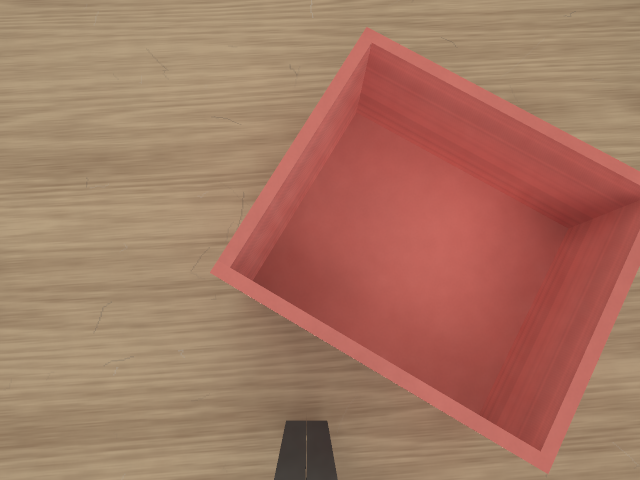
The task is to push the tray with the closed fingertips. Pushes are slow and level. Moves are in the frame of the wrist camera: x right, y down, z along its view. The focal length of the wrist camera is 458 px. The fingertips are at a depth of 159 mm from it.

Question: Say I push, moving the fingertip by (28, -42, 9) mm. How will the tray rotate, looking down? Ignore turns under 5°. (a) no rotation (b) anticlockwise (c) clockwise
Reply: a

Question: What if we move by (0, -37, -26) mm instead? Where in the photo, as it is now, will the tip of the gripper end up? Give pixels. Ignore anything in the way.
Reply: (303, 344)

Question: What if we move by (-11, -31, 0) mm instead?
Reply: (273, 342)

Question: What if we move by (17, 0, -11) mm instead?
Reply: (358, 446)
